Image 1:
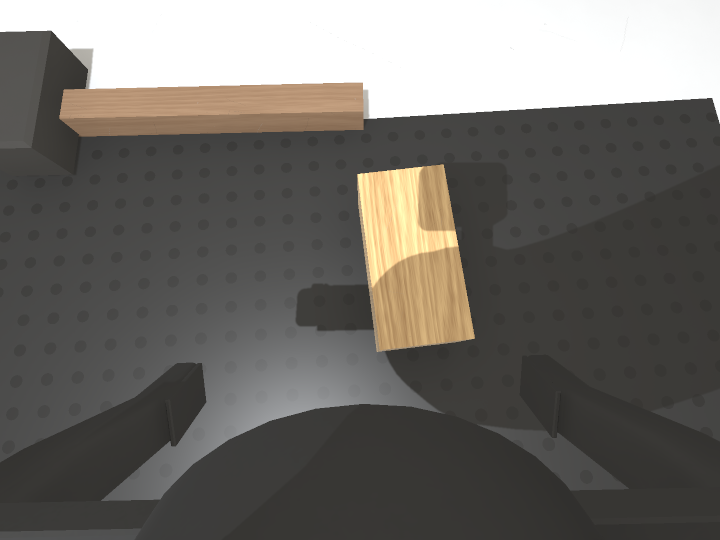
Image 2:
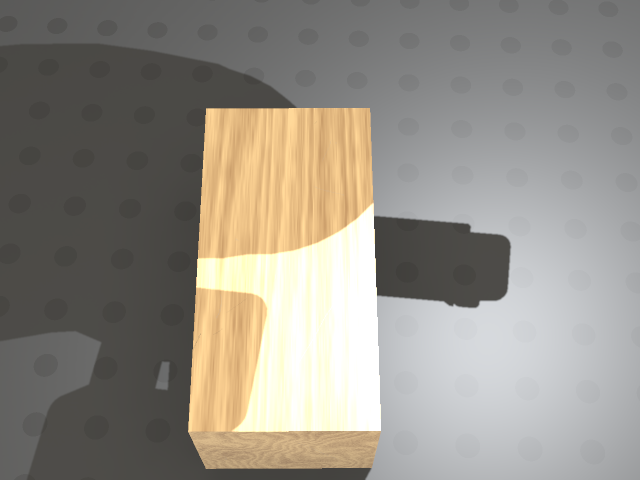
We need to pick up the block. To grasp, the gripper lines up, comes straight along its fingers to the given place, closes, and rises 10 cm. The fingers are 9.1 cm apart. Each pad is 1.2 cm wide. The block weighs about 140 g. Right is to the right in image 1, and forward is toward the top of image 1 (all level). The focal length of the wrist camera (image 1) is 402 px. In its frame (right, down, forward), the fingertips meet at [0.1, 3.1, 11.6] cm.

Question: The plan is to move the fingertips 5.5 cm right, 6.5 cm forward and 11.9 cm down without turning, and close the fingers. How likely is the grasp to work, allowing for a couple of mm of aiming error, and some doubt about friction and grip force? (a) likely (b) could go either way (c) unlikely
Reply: c

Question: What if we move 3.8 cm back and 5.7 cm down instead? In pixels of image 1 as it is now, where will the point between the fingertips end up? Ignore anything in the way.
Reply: [362, 469]

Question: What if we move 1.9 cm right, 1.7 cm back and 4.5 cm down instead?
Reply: [410, 419]

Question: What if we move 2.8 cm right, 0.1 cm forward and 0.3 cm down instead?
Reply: [457, 375]

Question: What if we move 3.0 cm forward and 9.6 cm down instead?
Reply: [362, 313]

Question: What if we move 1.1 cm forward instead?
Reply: [362, 341]

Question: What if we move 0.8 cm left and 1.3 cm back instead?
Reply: [334, 427]

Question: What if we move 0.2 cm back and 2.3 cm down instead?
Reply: [362, 381]

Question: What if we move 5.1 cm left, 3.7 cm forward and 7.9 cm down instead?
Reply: [260, 295]
